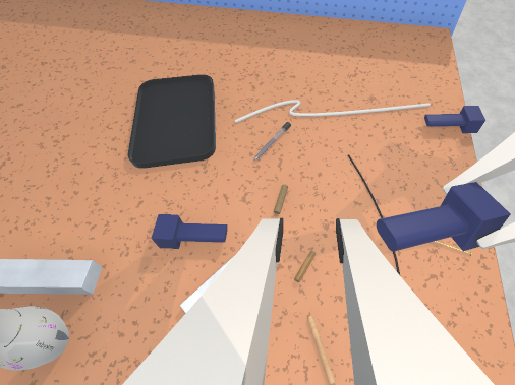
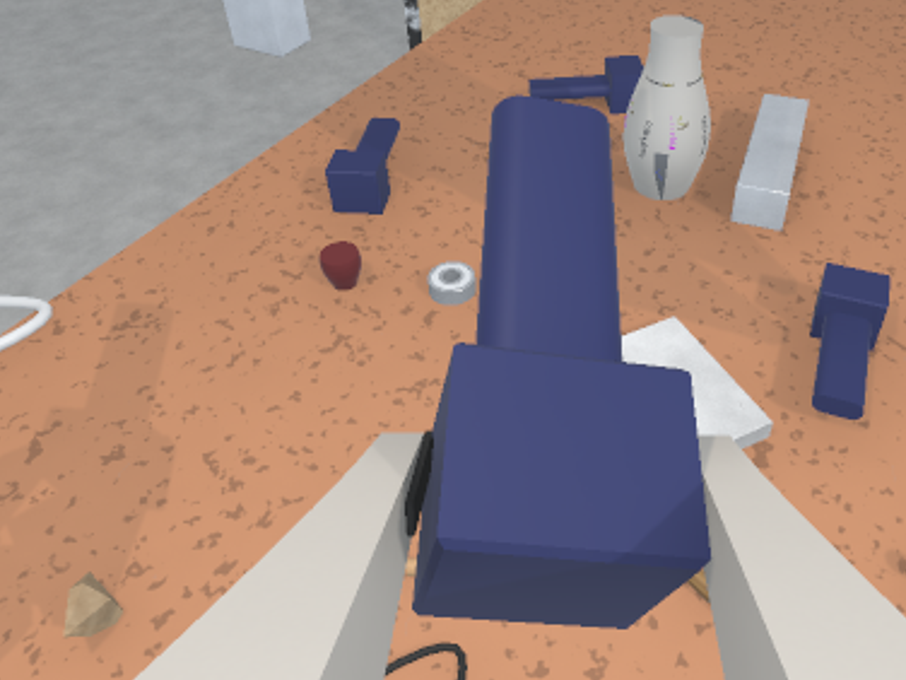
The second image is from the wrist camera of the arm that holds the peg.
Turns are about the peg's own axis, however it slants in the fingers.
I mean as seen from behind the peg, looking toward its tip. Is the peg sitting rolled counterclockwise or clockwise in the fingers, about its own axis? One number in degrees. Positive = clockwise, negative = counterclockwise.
12.8
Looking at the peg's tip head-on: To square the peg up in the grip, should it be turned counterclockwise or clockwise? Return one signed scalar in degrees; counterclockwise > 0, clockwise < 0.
-12.8
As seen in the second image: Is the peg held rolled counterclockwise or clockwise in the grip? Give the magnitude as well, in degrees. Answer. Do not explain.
clockwise, 12.8°
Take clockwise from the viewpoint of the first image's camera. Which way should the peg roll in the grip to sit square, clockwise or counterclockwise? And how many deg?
clockwise, 12.8°
